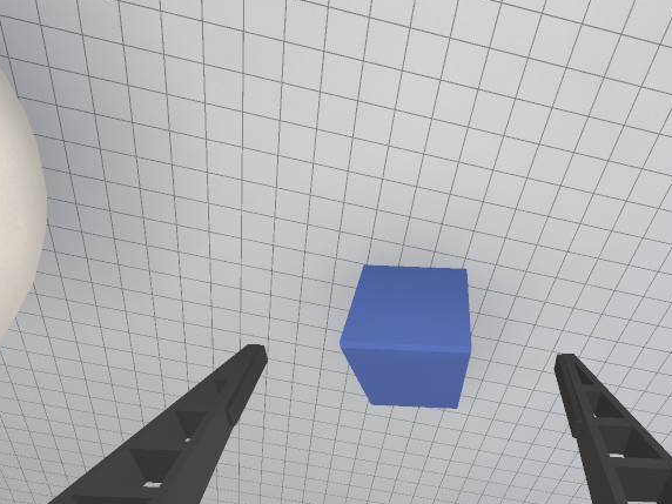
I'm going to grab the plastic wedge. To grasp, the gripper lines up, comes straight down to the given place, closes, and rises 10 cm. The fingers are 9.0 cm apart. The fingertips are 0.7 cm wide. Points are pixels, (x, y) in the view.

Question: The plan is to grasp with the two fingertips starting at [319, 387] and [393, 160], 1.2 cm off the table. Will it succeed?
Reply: No
